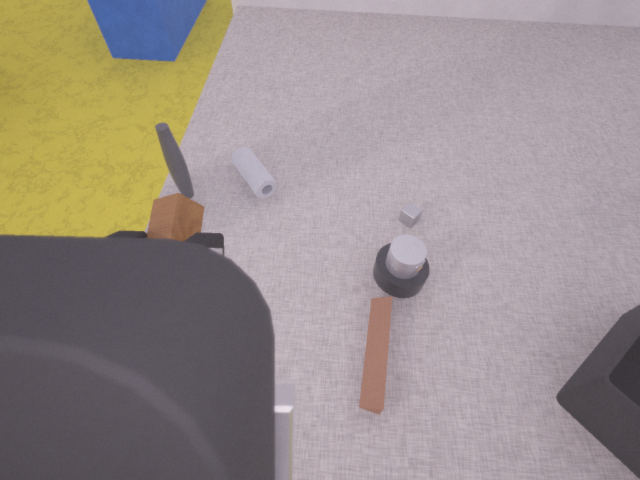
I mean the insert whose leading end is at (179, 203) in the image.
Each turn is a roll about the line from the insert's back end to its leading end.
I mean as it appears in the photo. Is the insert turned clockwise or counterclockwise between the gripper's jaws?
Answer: Counterclockwise
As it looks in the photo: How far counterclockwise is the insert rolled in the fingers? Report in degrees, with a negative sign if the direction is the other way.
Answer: 29
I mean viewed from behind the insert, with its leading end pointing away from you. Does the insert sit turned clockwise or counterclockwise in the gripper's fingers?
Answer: Counterclockwise
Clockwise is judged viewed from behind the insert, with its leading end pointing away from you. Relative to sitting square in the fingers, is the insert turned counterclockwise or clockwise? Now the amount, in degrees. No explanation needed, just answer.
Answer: Counterclockwise, 29°
